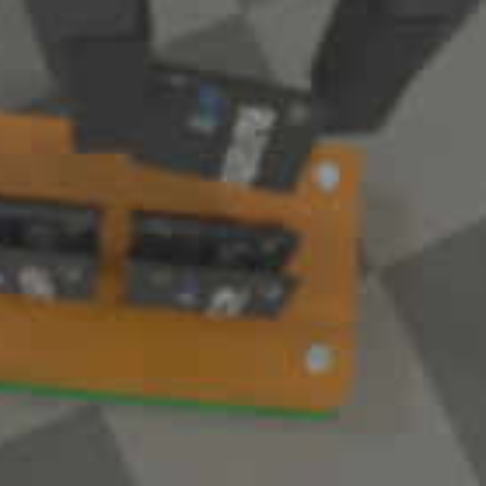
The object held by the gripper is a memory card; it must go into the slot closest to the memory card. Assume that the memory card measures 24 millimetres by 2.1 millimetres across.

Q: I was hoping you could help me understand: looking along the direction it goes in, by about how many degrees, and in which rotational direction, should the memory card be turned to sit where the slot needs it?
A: 6° counterclockwise

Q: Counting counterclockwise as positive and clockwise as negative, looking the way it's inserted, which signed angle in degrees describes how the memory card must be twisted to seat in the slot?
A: 6°

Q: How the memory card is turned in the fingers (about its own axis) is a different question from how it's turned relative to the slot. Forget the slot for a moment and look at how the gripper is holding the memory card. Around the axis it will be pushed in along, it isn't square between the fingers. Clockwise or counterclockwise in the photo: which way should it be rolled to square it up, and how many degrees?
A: counterclockwise, 16 degrees

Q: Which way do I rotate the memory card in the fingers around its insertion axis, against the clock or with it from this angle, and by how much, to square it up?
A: Against the clock, 16°

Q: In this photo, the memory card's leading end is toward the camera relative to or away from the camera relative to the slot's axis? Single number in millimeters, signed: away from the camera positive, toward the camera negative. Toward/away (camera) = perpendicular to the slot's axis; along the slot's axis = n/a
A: 2.0

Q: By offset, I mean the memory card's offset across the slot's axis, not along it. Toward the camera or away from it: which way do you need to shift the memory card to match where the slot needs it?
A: Toward
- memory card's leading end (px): [212, 174]
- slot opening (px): [207, 223]
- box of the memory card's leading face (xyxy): [129, 151, 294, 196]
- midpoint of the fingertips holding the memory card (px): [226, 106]
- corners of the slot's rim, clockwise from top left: [130, 207], [285, 222], [284, 238], [129, 223]
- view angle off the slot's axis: 17°
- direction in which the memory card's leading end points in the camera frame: [-0.02, 0.38, 0.92]
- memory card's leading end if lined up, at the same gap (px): [218, 190]
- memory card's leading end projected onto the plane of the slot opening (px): [201, 208]
